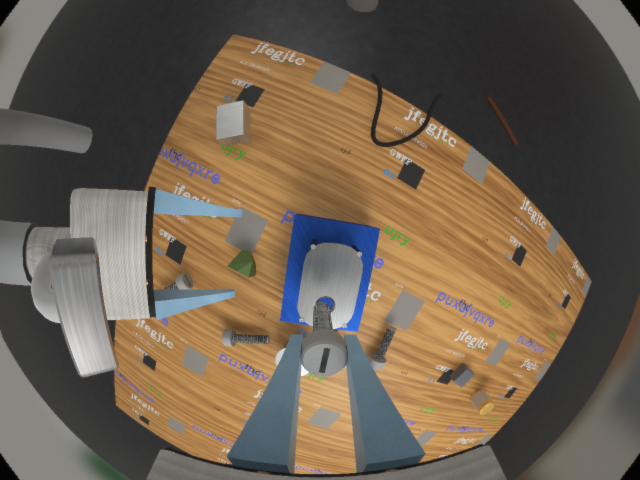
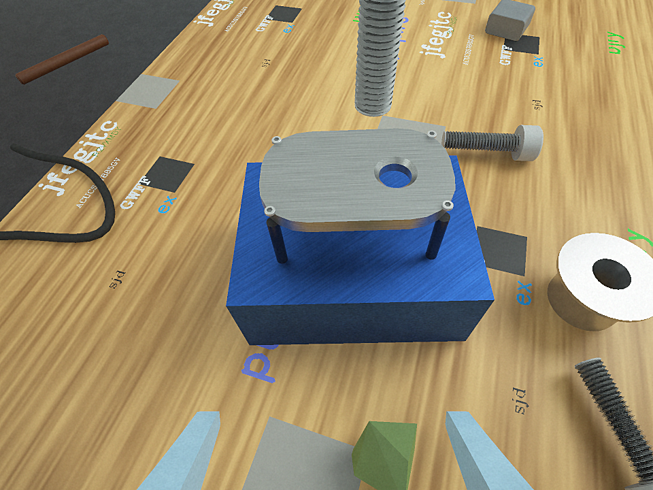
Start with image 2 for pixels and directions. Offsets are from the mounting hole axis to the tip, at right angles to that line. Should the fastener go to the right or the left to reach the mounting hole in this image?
The right
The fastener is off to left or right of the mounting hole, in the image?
Left
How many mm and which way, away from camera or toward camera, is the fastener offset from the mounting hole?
7.0 mm toward the camera.
